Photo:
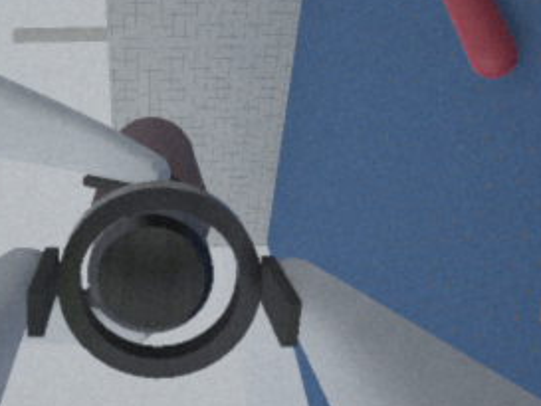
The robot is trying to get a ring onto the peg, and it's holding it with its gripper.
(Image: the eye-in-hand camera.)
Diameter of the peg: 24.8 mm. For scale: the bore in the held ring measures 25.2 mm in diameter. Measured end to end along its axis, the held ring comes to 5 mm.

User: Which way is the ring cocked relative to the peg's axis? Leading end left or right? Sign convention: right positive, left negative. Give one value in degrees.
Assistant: -1
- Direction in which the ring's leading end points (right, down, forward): [-0.01, -0.24, 0.97]
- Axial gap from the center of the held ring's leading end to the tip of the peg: 16.7 mm
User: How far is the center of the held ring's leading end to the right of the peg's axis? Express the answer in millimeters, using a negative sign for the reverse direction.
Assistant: 1.5
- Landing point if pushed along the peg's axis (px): (157,242)
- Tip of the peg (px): (150,278)
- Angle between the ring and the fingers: 0°
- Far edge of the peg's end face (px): (150,328)
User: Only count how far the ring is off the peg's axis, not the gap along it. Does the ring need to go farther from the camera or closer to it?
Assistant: Farther from the camera, by 7.3 mm.
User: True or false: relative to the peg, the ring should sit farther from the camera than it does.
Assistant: True
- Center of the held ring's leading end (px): (158,275)
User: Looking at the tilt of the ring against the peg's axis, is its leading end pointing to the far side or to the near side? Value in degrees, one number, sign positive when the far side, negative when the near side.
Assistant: -1
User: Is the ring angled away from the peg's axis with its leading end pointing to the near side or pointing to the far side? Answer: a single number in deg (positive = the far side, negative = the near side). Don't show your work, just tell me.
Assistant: -1
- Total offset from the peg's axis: 7.4 mm
